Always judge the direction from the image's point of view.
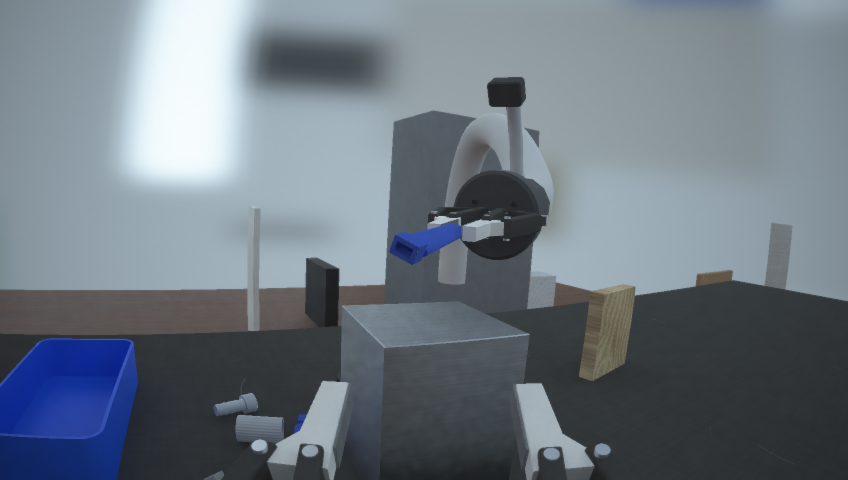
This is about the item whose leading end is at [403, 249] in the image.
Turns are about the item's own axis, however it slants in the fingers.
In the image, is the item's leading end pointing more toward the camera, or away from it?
toward
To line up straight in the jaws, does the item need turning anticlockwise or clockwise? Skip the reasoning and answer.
anticlockwise
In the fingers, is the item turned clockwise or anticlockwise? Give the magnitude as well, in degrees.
clockwise, 22°
